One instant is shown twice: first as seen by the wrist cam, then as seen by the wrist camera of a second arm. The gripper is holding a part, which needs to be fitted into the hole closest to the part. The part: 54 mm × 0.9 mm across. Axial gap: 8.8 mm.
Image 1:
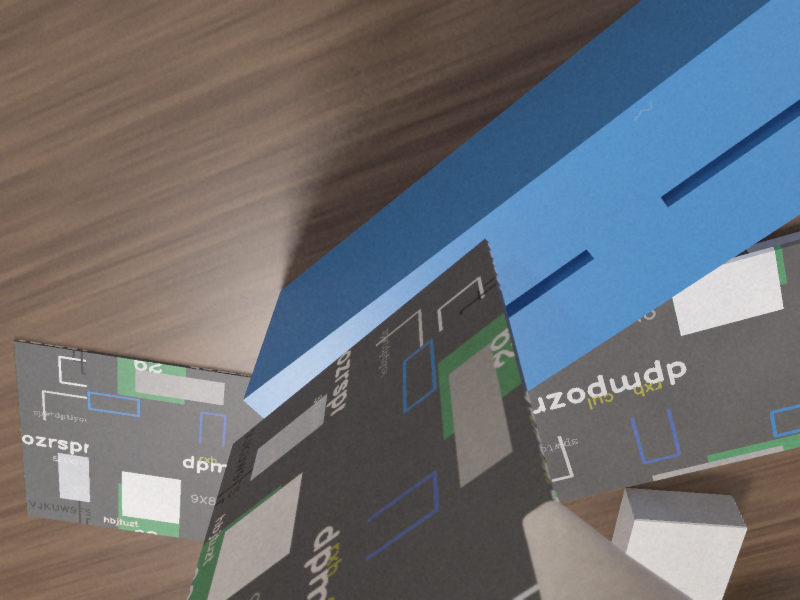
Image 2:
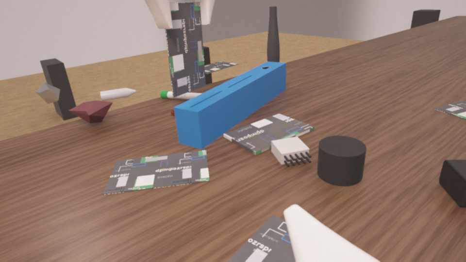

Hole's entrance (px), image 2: [207, 98]
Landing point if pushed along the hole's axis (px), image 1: [357, 320]
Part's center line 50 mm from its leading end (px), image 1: [329, 596]
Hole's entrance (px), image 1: [453, 350]
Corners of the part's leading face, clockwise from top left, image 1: [238, 438], [477, 243], [481, 247], [242, 441]
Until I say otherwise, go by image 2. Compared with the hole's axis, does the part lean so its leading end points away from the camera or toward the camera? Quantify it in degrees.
Toward, 3°
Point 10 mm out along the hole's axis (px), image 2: [206, 89]
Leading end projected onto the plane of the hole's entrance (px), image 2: [191, 99]
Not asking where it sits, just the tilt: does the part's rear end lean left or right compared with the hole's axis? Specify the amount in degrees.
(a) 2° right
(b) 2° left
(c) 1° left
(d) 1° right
a
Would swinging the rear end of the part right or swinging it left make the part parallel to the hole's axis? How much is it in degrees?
Left, 2°
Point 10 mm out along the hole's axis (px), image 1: [454, 384]
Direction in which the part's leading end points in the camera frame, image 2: [0.03, 0.93, 0.37]
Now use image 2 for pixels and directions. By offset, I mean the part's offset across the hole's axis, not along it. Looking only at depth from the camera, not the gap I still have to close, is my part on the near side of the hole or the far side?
It's on the far side.
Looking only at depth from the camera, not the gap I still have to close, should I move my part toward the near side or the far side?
Toward the near side.
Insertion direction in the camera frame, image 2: [0.06, 0.91, 0.42]
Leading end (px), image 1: [353, 348]
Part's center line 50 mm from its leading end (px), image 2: [186, 41]
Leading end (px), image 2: [190, 91]
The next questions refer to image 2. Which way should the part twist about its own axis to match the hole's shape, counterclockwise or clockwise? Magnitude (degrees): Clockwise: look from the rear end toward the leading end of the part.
Clockwise, 1°
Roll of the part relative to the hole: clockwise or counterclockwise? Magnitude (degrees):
Counterclockwise, 1°
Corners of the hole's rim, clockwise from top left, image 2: [189, 107], [220, 90], [222, 91], [191, 107]
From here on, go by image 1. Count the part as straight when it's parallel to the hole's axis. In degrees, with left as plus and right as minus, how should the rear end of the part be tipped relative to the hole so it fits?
+2°
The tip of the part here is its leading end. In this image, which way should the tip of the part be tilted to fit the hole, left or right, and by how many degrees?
Right, 2 degrees
